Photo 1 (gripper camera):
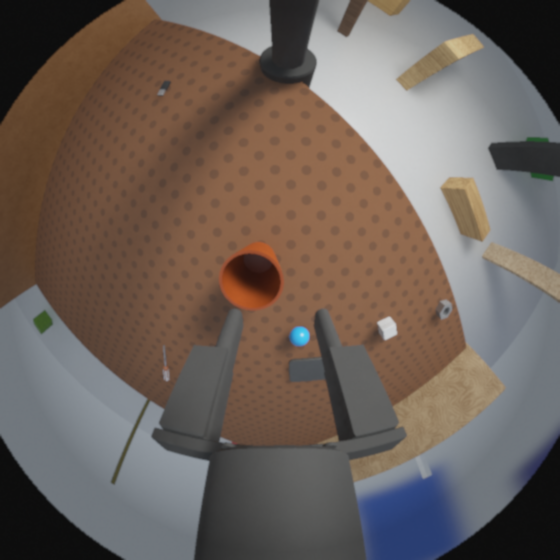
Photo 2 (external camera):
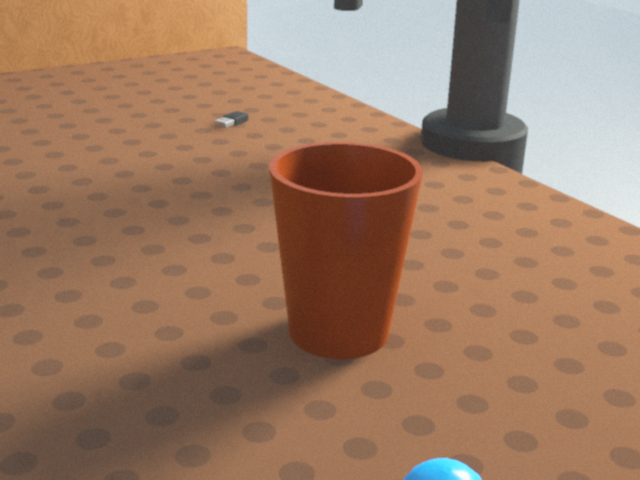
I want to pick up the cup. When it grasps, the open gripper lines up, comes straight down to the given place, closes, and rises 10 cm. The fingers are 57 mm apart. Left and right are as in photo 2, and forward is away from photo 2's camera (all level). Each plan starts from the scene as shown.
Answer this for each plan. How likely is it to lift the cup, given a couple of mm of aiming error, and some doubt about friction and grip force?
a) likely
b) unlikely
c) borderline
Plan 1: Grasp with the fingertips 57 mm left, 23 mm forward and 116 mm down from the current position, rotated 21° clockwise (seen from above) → a
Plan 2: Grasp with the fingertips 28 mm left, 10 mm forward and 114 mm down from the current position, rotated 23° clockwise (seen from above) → b
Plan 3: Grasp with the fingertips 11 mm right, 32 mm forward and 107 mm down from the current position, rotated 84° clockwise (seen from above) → b
